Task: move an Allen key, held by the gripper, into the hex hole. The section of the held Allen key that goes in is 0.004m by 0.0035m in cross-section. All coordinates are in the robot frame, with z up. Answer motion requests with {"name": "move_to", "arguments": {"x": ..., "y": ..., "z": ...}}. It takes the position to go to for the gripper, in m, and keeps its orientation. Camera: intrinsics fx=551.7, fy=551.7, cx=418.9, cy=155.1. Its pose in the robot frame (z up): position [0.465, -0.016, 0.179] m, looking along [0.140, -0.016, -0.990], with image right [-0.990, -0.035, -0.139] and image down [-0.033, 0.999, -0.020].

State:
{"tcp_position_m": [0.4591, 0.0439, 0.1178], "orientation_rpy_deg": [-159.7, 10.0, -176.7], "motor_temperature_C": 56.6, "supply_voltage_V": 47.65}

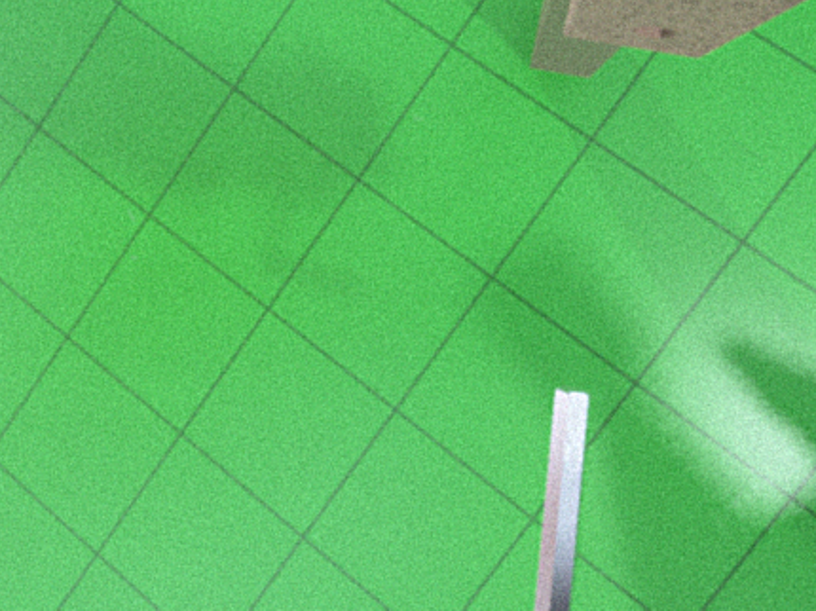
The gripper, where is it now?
[0.4591, 0.0439, 0.1178]

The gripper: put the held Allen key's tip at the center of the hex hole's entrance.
{"name": "move_to", "arguments": {"x": 0.4520, "y": 0.0036, "z": 0.1195}}

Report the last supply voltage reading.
47.65 V
